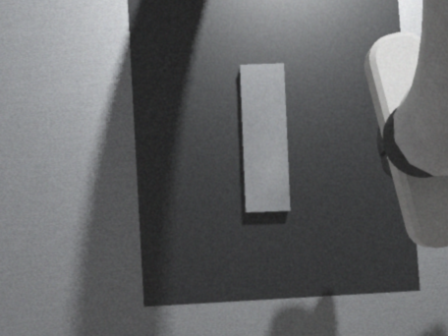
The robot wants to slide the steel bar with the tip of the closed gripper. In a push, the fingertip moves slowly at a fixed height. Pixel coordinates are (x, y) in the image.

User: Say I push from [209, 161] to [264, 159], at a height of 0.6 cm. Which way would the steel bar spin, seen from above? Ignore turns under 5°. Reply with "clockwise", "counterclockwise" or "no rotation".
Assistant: counterclockwise
